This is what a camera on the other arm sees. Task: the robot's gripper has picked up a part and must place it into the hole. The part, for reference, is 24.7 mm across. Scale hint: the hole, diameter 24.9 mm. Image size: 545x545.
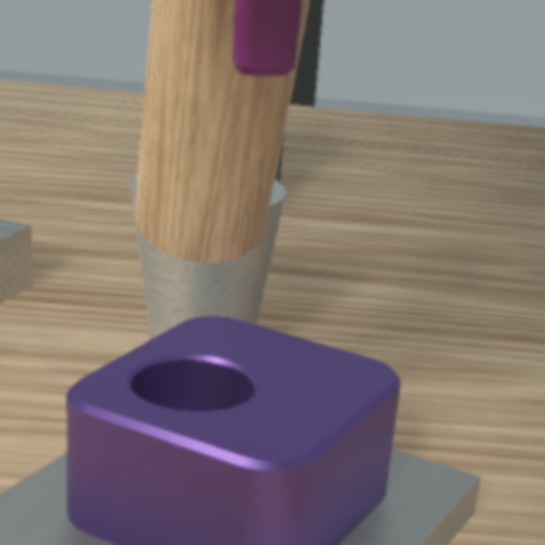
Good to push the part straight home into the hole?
No. Swing the part's top 4° left and 23° to the far side, pivoting on its leading end. Then guide it straight in.
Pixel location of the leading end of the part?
(200, 217)
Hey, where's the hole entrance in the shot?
(193, 381)
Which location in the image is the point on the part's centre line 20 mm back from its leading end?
(212, 130)
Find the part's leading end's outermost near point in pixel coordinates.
(196, 262)
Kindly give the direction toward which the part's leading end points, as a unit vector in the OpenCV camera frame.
[-0.16, 0.61, 0.77]
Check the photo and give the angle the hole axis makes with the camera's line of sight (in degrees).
65
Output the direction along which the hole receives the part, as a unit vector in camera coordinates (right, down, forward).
[-0.08, 0.87, 0.48]
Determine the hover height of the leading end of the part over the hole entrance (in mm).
34.1
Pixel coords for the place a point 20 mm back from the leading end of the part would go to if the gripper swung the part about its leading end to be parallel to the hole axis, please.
(205, 109)
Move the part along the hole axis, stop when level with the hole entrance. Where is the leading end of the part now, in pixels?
(192, 381)
